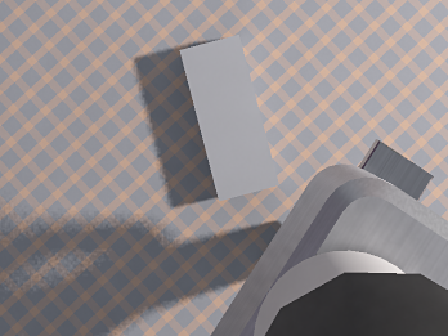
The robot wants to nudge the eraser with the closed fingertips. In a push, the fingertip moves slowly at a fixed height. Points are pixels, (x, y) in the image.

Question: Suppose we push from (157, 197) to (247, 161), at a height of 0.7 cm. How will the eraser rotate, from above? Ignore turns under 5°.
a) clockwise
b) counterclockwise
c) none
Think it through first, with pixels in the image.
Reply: In the image, it goes mostly right.
The center of mass is at (228, 116).
The push's line passes below the center of mass.
Pushing right, below the center of mass, turns it counterclockwise.
Answer: b
